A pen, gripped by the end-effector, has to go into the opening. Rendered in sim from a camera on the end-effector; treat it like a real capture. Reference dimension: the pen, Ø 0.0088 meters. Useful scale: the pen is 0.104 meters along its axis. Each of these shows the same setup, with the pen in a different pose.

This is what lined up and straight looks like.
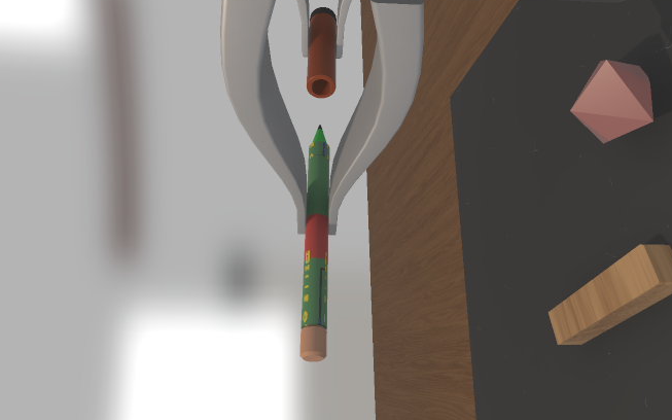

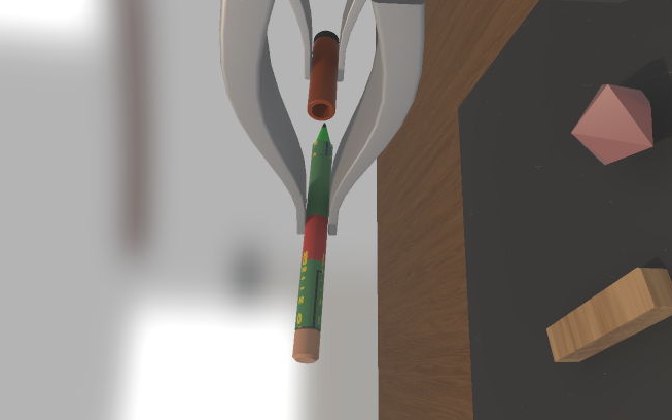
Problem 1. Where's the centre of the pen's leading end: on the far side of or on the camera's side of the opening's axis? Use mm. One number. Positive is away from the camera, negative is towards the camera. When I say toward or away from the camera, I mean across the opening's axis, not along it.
-11.4
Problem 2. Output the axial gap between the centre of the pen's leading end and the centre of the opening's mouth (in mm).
19.3 mm

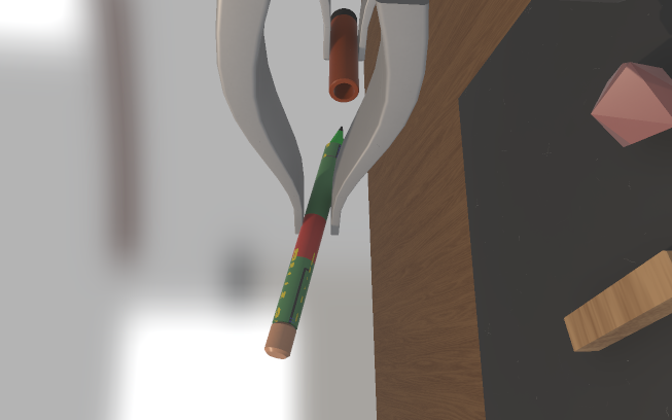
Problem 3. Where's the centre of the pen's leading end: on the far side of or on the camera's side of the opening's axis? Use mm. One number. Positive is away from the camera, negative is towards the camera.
3.5
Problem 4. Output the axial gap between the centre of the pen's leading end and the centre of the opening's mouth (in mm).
18.3 mm

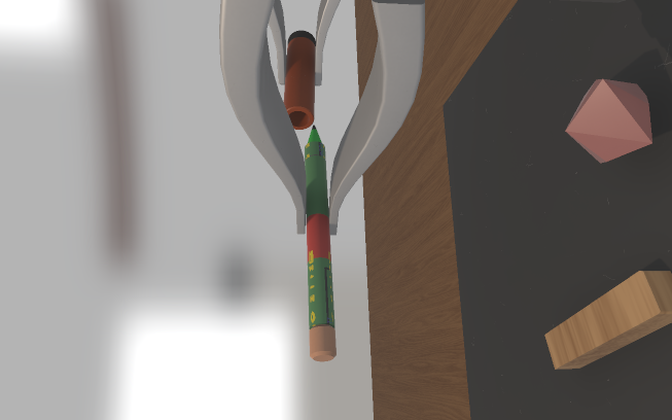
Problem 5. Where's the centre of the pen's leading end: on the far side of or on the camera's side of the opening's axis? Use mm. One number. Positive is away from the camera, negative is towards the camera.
3.2
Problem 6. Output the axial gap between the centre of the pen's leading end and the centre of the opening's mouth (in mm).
0.2 mm

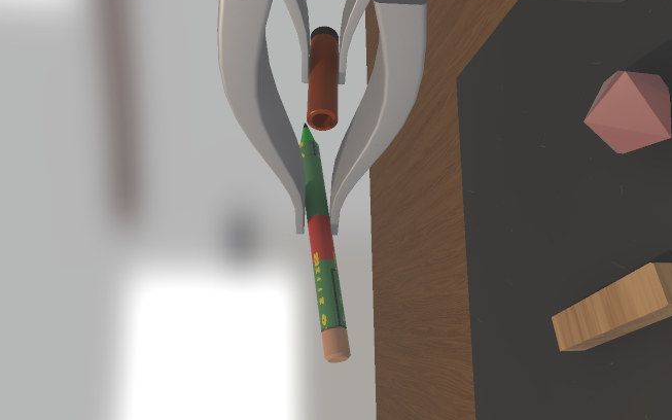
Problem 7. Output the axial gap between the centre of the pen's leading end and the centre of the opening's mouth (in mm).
1.6 mm

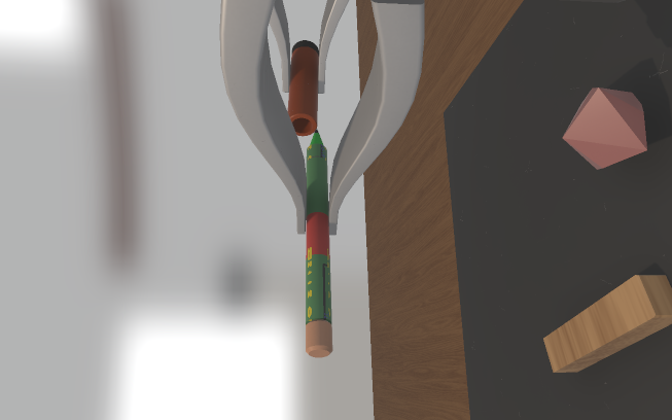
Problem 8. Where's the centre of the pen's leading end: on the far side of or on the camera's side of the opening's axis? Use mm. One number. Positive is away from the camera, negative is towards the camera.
-0.7
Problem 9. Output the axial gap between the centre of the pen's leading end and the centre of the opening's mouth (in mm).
2.6 mm

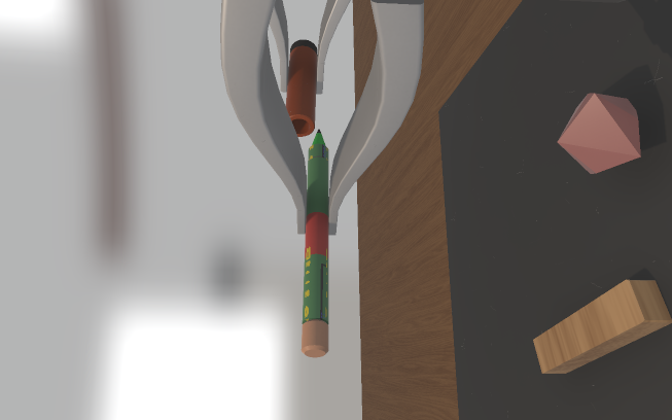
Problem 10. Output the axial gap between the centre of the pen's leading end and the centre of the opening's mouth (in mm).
1.4 mm

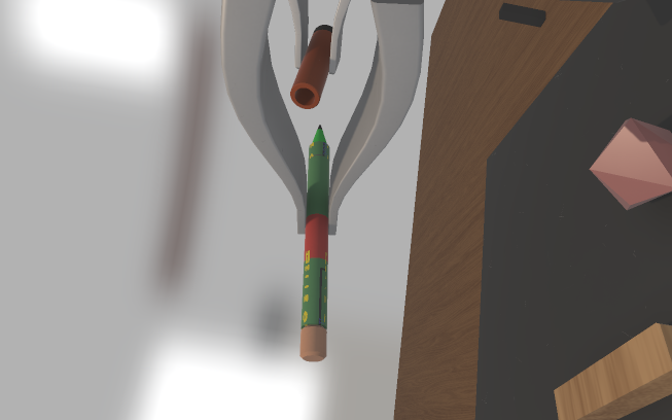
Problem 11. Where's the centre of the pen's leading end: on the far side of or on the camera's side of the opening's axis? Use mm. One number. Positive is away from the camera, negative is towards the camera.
1.6
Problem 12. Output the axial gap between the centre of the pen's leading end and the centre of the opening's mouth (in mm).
12.8 mm
